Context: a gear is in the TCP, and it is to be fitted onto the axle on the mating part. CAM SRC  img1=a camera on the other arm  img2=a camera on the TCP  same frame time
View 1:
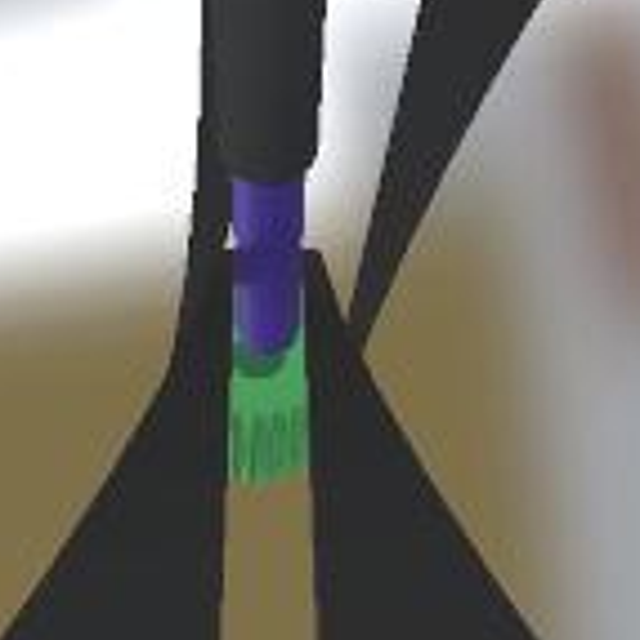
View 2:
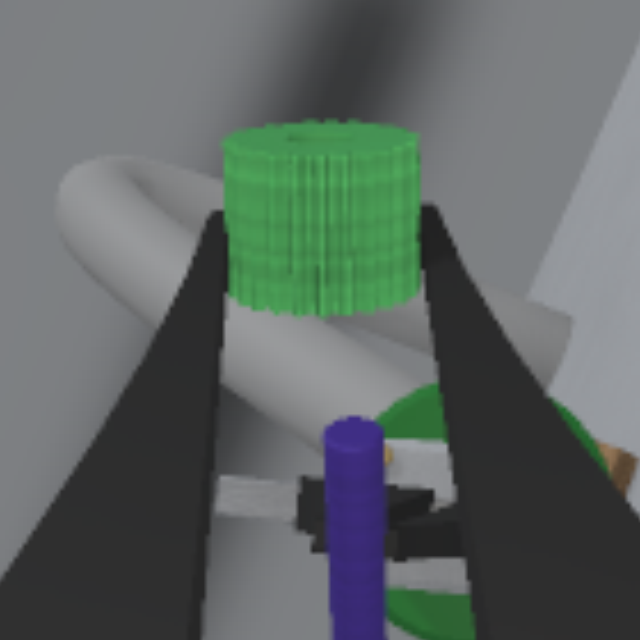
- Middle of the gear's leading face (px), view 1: (258,356)
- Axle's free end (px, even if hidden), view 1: (268,330)
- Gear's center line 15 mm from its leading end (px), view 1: (255,412)
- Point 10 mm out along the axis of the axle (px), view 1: (268,360)
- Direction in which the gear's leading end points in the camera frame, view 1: [0.03, -0.70, -0.72]
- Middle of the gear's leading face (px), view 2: (323,289)
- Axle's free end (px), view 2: (353,431)
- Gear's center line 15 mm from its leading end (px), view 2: (321,165)
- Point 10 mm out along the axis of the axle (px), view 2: (352,367)
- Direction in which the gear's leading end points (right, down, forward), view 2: [0.01, 0.98, 0.19]
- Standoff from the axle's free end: 25.5 mm
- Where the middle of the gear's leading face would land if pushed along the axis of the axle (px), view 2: (329,463)
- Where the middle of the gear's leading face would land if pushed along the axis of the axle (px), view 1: (256,279)
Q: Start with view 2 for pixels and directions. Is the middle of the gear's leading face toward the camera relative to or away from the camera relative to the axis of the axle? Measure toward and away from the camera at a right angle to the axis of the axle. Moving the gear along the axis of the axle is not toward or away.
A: Toward
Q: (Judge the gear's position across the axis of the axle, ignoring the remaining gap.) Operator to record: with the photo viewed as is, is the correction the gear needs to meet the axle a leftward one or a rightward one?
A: Rightward
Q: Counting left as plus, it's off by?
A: 3.2 mm
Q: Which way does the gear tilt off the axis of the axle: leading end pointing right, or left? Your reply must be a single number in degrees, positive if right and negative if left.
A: -1
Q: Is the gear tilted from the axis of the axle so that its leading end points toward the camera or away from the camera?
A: Toward
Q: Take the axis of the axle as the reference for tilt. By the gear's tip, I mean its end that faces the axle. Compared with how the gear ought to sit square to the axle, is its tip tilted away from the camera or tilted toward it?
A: Toward it
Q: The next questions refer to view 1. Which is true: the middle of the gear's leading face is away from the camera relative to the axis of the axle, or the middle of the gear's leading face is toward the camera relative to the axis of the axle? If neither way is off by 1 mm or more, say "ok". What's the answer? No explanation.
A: Away
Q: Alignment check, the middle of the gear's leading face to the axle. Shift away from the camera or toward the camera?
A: Toward
